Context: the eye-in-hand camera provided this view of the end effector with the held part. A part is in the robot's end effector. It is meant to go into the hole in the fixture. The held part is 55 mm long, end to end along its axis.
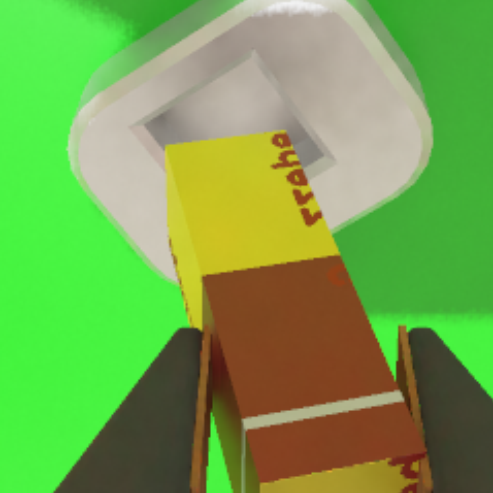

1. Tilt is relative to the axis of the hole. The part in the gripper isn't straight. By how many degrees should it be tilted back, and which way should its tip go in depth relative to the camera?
7°, tip away from the camera
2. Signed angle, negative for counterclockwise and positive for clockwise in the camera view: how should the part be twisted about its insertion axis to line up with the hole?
-34°
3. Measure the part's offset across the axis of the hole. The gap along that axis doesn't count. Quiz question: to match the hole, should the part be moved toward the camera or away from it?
Away from it
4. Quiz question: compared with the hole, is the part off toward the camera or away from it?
Toward it
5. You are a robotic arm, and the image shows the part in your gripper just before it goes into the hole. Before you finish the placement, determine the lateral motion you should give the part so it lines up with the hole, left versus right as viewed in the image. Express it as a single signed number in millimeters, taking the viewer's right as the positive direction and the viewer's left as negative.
+0.8 mm
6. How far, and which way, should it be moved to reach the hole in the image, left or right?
0.8 mm right
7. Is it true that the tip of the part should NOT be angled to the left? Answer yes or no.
yes
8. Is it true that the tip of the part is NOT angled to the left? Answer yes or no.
no
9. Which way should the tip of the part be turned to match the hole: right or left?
Right
